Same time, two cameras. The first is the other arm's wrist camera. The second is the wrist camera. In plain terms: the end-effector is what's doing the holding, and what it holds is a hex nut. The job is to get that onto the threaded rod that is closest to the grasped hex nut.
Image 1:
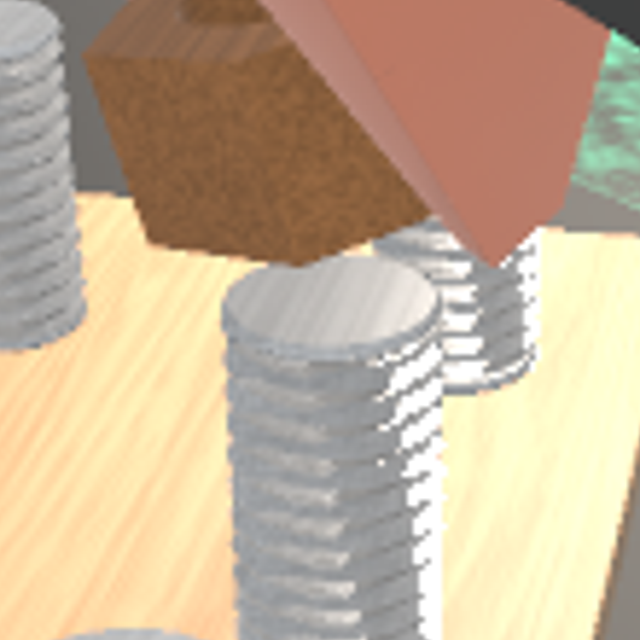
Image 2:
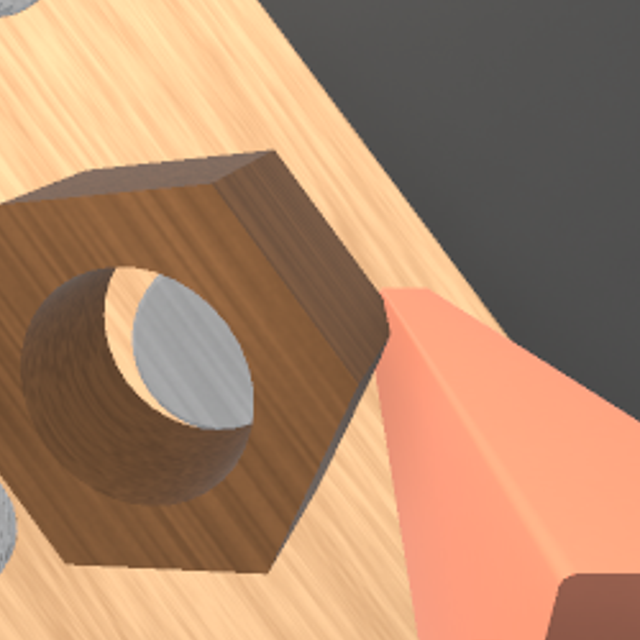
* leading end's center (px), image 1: (353, 171)
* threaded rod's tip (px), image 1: (331, 297)
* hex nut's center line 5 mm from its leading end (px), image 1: (340, 124)
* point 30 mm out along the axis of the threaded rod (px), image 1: (324, 11)
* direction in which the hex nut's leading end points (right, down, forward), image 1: [0.27, 0.80, 0.53]
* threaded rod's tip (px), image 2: (221, 342)
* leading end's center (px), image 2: (203, 328)
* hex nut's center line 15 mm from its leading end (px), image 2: (153, 371)
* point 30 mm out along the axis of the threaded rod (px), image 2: (177, 386)
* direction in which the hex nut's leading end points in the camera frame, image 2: [0.37, -0.28, 0.89]
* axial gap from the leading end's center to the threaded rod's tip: 12.8 mm
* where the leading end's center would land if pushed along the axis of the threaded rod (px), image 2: (219, 314)
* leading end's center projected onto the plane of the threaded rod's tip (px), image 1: (355, 286)

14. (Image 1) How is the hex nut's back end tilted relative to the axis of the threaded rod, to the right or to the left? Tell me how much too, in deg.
14° left

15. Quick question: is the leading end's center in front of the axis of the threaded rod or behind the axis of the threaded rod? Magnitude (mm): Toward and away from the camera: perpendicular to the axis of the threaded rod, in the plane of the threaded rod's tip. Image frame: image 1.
2.4 mm behind

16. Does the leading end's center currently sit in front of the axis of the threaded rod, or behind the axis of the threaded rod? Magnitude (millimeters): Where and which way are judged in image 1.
2.4 mm behind

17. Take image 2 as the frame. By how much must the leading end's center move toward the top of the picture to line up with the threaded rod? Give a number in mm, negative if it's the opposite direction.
-3.5

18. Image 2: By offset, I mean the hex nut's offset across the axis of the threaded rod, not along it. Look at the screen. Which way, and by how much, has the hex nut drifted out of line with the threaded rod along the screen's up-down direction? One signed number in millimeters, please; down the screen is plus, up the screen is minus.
-3.5 mm
